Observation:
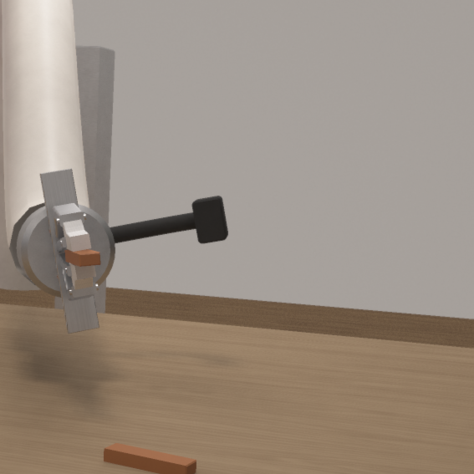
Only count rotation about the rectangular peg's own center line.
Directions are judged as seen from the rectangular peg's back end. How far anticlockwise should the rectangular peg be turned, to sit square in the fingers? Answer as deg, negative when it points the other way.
-5.5
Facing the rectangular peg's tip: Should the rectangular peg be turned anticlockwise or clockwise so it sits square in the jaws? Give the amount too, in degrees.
anticlockwise, 5.5 deg
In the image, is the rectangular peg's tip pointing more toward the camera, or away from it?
toward
